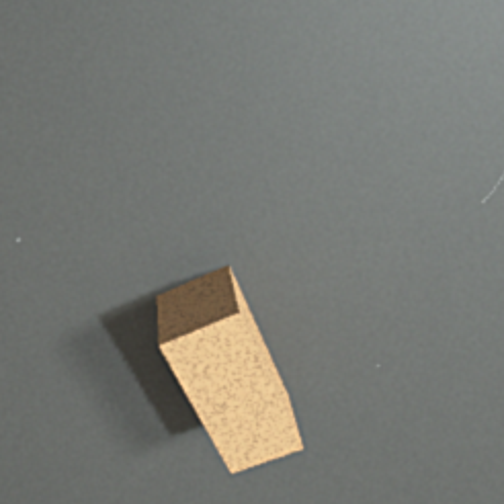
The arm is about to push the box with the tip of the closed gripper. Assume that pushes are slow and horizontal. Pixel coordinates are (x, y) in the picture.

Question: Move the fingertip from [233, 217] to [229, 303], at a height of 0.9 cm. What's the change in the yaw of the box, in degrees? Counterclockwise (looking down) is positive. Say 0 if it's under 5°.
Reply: 0
